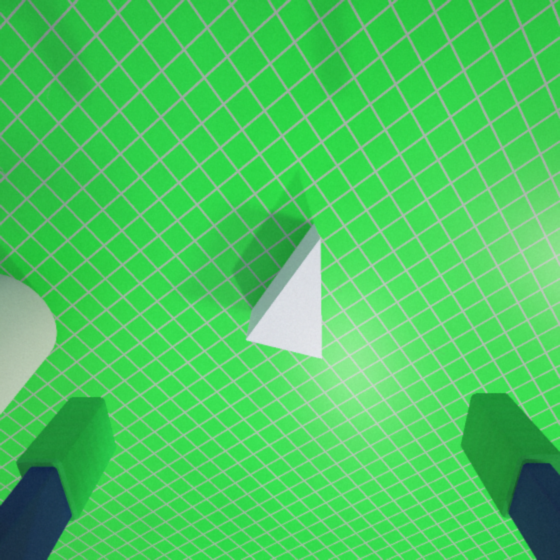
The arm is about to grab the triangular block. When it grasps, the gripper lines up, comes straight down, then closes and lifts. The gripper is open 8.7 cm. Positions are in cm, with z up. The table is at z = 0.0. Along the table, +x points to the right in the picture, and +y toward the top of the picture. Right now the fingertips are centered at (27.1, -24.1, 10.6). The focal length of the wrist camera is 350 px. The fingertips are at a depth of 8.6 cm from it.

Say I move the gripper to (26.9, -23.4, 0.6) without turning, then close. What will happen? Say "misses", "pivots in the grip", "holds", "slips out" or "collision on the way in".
holds
